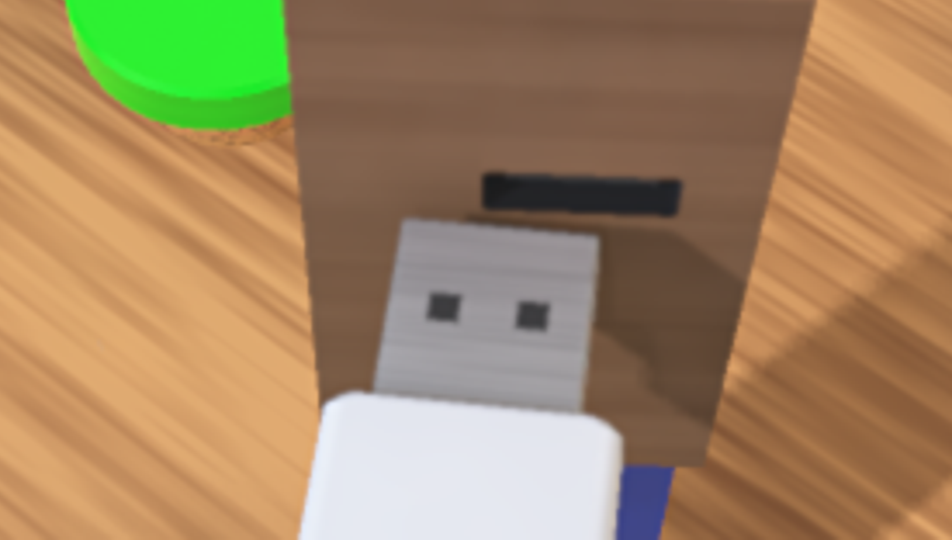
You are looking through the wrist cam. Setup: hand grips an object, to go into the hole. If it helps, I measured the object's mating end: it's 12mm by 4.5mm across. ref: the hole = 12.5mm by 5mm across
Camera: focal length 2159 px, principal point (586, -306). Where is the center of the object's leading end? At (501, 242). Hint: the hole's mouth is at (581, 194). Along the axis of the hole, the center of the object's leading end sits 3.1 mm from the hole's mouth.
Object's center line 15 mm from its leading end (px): (467, 481)
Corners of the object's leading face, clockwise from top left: (403, 215), (599, 233), (598, 268), (407, 250)
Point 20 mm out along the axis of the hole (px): (575, 516)
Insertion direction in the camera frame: [0.01, -0.75, 0.66]
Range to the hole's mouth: 13.8 cm
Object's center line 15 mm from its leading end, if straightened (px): (491, 484)
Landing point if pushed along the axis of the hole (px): (503, 196)
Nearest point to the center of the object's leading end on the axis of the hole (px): (580, 240)
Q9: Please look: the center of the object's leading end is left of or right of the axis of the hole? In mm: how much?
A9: Left, 5 mm
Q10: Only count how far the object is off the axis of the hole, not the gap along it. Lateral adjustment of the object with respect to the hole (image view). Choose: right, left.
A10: Right
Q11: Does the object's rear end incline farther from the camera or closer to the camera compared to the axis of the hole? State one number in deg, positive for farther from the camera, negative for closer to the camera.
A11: 0
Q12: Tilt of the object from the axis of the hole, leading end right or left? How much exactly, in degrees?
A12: Right, 5 deg
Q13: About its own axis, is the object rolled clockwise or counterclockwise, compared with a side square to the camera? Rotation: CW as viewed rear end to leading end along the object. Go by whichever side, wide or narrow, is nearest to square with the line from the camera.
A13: Counterclockwise
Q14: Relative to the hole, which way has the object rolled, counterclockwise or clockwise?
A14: Counterclockwise
